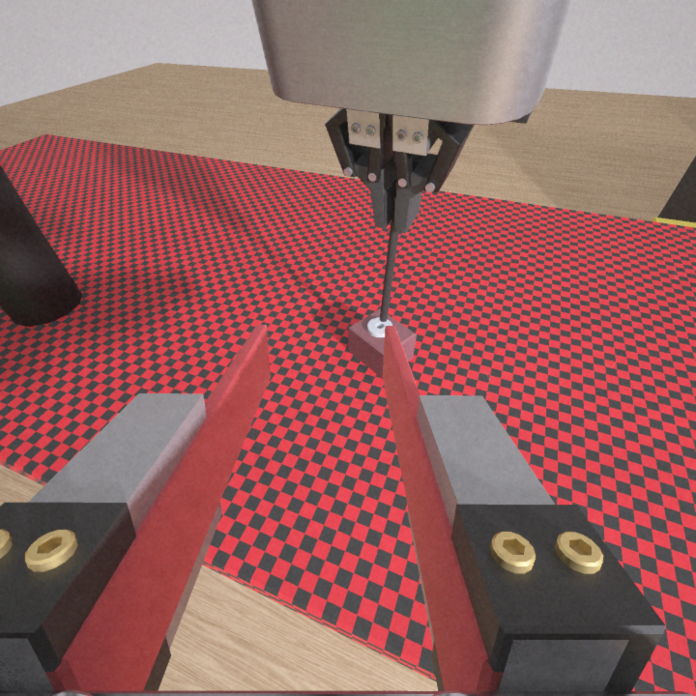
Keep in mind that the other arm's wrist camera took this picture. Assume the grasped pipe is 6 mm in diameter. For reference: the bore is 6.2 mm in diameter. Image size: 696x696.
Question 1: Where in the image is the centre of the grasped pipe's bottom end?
[383, 319]
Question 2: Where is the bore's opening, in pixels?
[379, 325]
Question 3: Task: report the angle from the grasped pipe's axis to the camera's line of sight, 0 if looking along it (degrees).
50
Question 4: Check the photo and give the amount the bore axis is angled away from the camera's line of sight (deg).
47
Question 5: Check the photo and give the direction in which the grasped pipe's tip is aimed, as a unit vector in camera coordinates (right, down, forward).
[-0.03, 0.70, 0.72]
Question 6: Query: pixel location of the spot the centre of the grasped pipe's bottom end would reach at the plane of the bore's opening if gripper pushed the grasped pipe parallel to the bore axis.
[382, 324]
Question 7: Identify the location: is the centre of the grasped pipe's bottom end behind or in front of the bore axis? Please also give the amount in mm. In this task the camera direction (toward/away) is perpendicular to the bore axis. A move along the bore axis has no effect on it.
1 mm behind
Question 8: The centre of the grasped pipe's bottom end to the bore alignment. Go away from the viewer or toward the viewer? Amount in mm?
1 mm toward
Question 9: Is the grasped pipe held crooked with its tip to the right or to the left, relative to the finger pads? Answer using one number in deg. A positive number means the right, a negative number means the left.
-2
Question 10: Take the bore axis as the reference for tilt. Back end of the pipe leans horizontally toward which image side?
Right
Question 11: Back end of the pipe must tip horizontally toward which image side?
Left
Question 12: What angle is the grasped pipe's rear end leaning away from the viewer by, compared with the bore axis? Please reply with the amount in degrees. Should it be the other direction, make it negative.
1
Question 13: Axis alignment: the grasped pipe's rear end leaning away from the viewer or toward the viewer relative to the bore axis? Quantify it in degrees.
1° away
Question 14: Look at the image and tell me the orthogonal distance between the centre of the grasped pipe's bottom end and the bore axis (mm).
3
